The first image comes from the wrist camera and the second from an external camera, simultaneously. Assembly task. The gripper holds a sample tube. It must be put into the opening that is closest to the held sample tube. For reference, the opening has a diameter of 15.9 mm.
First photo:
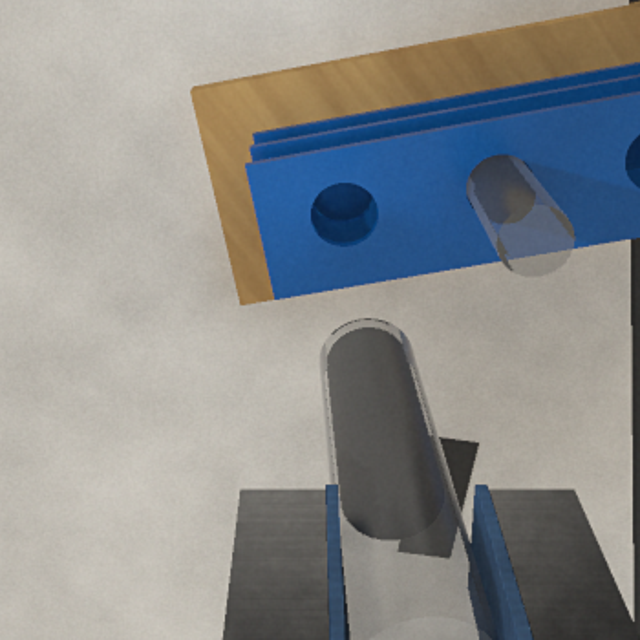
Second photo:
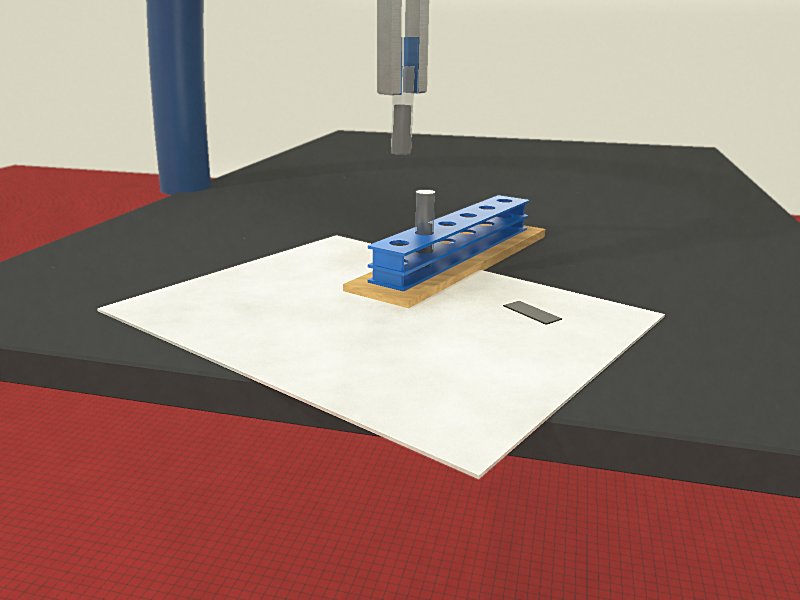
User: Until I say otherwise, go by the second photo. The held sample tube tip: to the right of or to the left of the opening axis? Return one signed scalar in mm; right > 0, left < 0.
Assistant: 0.3
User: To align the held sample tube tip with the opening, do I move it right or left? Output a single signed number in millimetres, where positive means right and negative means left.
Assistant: -0.3
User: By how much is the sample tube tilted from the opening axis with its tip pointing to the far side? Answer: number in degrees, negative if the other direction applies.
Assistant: -1.3
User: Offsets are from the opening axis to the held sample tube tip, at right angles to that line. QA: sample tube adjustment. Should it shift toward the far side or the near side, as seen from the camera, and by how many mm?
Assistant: Near side, 1.0 mm
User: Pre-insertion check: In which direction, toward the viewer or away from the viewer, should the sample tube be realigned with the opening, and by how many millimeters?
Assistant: Toward the viewer, 1.0 mm
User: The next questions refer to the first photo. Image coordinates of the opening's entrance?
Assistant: (344, 215)
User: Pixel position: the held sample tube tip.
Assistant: (366, 358)
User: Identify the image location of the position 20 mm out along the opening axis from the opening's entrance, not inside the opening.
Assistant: (347, 247)
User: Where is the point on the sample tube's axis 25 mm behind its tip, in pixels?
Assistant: (383, 450)
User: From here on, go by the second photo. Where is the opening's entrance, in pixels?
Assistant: (399, 243)
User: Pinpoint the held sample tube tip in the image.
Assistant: (400, 153)
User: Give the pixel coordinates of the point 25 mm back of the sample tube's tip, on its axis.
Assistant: (402, 119)
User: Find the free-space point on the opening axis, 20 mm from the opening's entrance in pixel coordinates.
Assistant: (399, 217)
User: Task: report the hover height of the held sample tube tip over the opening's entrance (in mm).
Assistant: 69.0
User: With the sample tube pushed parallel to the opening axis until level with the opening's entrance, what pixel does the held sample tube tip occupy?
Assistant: (399, 242)
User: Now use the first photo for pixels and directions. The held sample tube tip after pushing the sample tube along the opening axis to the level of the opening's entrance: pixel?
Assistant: (348, 213)
